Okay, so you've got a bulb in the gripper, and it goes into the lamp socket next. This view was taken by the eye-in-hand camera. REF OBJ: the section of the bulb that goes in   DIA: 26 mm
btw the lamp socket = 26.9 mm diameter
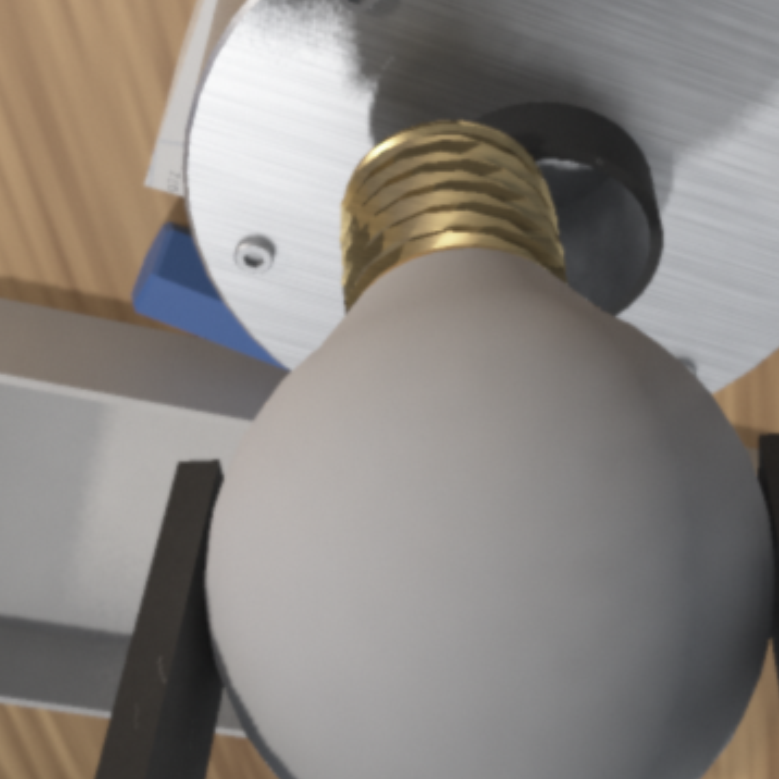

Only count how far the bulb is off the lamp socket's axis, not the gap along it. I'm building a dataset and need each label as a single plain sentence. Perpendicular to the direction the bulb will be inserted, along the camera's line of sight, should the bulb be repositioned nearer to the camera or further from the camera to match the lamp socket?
It should be repositioned further from the camera.
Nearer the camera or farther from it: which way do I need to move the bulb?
Farther from it.
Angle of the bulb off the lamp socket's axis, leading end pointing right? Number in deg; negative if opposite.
-4
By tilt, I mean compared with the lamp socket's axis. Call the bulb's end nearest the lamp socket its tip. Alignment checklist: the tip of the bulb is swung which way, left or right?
left
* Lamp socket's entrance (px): [544, 247]
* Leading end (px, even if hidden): [445, 203]
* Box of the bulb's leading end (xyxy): [349, 123, 540, 278]
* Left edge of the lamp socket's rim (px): [437, 254]
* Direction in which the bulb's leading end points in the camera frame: [-0.11, -0.58, 0.81]
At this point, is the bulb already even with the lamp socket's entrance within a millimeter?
Yes
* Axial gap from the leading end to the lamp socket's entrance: 0.9 mm
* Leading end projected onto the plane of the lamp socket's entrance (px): [445, 199]
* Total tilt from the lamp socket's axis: 4°
